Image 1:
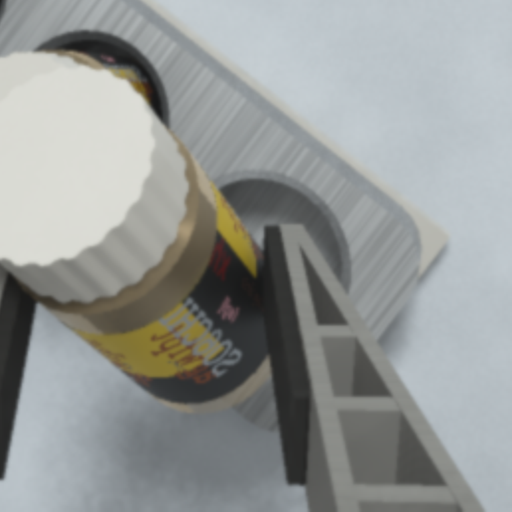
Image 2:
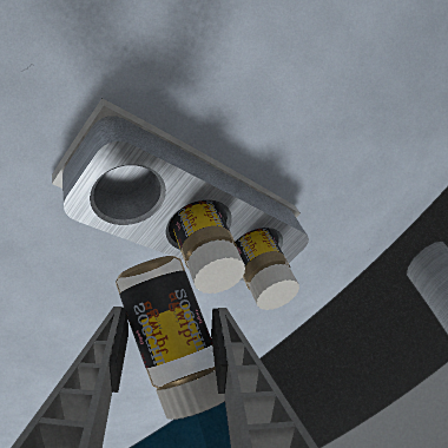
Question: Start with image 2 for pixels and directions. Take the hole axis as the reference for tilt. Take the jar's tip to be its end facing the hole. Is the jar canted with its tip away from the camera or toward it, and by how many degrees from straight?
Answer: Tip toward the camera, 30°
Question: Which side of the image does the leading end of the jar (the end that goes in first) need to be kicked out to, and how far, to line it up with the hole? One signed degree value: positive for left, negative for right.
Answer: -5°
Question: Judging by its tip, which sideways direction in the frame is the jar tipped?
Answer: Left
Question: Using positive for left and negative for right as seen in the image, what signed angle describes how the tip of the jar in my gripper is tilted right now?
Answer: 5°
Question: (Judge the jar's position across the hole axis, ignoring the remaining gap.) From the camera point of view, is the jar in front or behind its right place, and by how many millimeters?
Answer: In front, 2 mm
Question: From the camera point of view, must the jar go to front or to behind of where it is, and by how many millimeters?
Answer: To behind, 2 mm
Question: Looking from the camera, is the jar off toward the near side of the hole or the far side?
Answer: Near side
